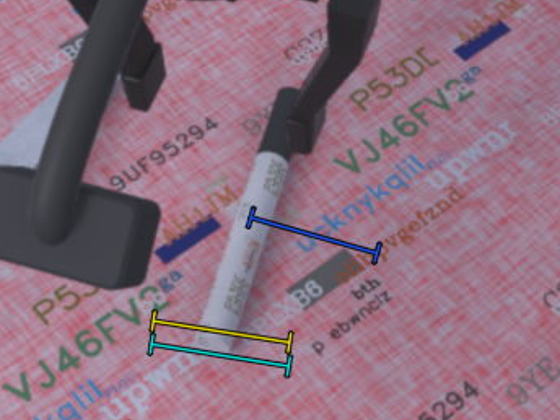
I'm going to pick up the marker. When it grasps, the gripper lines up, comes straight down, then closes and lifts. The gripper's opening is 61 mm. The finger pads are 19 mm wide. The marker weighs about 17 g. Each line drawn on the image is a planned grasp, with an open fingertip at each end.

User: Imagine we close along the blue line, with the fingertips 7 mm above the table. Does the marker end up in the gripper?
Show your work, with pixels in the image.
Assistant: Open fingertips: (250, 217) and (376, 253)
Way in: a finger hits the marker at (255, 190).
Answer: No
